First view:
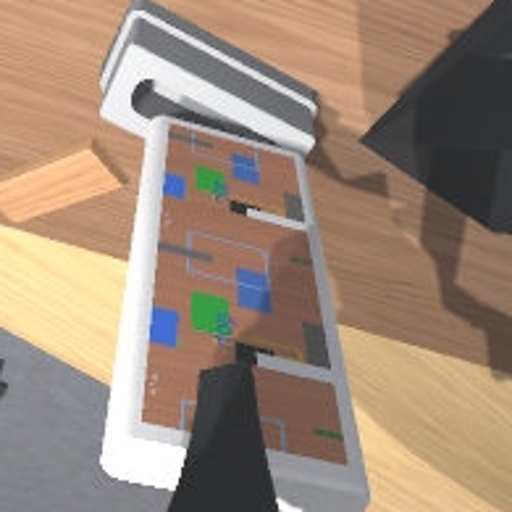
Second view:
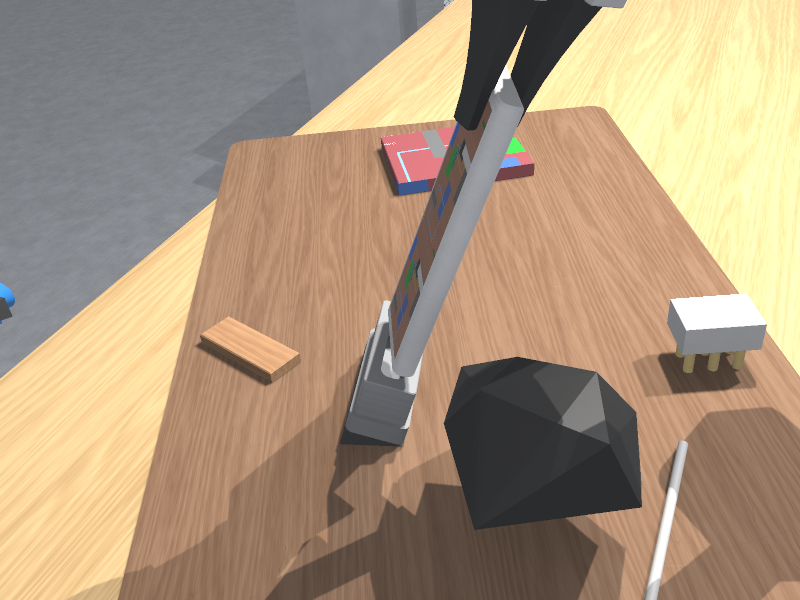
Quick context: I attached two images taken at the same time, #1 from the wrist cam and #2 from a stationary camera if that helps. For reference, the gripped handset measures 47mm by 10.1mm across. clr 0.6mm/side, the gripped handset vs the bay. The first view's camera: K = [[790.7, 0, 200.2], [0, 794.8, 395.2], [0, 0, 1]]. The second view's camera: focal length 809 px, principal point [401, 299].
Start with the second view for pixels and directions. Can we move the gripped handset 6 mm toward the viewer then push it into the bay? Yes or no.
No. That move goes the wrong way. Tilt the gripped handset's rear end 3 degrees to the left, pivoting on its tip. Turn it 11 degrees clockwise, as seen from its rear end. Move the gripped handset 6 mm away from the viewer. Then push it straight in.
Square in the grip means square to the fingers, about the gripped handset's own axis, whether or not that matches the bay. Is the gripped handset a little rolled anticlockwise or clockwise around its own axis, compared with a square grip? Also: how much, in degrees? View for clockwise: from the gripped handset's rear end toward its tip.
clockwise, 32 degrees
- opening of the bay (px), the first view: [208, 128]
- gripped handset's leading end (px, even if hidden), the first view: [227, 149]
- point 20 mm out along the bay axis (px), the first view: [207, 162]
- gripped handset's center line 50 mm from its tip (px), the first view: [230, 239]
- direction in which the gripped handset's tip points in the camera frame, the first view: [0.01, -0.67, 0.74]
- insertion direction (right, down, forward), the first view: [0.02, -0.70, 0.71]
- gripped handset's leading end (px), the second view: [399, 342]
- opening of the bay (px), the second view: [399, 343]
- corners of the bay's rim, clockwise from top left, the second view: [394, 310], [416, 316], [404, 381], [379, 374]
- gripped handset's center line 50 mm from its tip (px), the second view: [434, 254]
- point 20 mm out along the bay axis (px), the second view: [409, 311]
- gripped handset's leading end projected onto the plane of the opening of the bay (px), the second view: [396, 352]
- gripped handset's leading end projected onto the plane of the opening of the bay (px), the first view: [227, 138]
